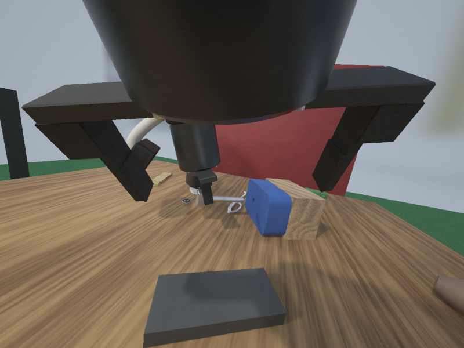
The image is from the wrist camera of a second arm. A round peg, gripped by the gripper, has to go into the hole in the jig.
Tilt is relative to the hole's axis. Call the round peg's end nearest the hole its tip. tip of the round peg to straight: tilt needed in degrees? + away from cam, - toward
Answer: -8°

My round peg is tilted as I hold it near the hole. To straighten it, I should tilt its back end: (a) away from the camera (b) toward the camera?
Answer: a

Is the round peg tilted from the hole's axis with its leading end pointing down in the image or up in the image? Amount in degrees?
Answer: 0°

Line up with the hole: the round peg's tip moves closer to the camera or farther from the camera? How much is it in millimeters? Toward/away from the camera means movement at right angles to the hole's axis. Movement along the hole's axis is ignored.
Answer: Unclear from this view: somewhere between 15 mm closer and 5 mm farther. A closer look or another angle would help.
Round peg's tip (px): (243, 200)
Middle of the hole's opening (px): (253, 200)
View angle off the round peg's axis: 65°
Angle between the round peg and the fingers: 71°
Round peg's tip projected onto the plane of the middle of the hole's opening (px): (253, 200)
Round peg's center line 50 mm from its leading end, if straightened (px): (213, 198)
